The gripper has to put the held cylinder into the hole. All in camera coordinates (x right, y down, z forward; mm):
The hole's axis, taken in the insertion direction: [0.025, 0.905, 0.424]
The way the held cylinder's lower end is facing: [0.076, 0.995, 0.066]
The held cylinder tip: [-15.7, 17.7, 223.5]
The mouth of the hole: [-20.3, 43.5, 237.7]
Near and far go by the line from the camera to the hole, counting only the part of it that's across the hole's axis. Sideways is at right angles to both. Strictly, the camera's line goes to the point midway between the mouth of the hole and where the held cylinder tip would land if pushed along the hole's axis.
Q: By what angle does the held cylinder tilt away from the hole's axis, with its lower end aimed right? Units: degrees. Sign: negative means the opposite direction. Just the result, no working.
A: +1
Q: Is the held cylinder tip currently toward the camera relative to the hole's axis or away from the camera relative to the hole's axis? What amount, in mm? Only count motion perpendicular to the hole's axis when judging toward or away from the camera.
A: Toward, 2.4 mm
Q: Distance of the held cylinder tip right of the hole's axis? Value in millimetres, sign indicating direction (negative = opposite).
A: +5.0
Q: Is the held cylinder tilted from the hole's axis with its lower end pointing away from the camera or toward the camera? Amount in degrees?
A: Toward, 21 deg
